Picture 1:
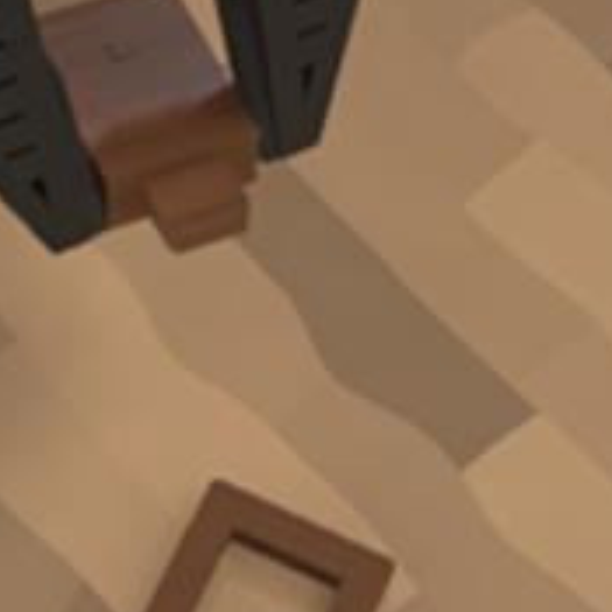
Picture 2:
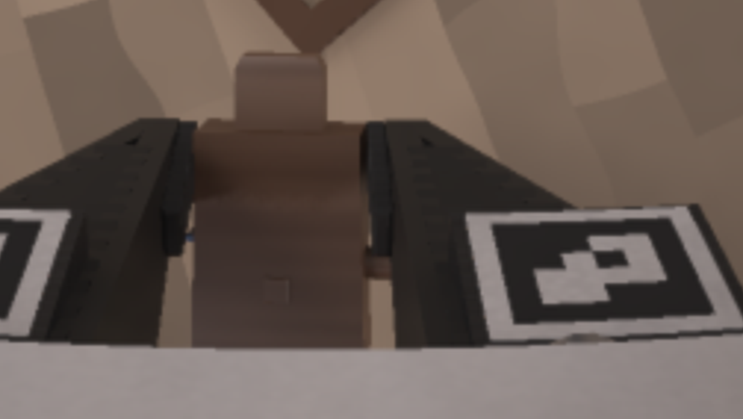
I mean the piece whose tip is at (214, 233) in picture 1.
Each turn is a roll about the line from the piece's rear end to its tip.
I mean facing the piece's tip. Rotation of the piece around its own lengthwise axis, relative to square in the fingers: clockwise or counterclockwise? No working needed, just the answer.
clockwise
